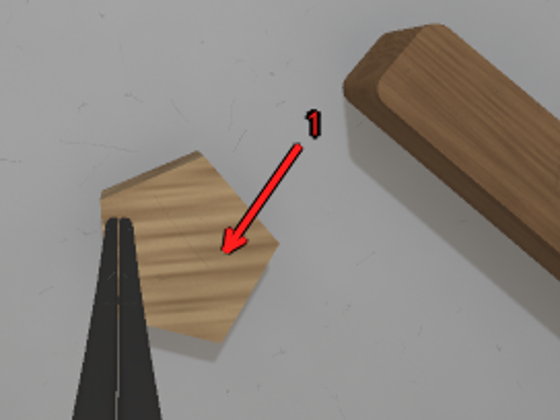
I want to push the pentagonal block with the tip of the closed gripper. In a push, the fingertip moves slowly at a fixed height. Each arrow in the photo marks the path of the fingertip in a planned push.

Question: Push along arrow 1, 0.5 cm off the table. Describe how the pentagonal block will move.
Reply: It slides, and turns clockwise by about 30° (seen from above).
